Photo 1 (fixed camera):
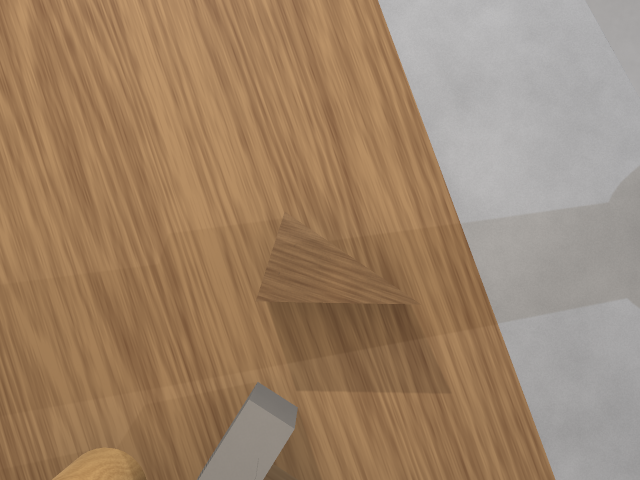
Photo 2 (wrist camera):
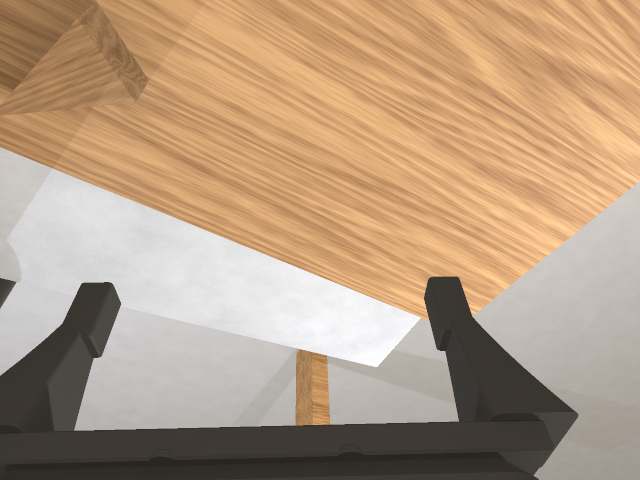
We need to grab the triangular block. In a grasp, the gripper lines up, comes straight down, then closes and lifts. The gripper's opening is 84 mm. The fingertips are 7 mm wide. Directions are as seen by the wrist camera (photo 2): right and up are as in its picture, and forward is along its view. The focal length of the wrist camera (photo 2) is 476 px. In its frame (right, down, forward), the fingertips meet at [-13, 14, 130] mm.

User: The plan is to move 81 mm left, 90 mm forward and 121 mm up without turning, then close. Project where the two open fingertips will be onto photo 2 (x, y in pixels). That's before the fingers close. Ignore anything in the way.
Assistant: [25, 8] and [209, 7]

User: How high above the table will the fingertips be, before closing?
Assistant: 7 mm

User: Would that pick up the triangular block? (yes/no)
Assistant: no
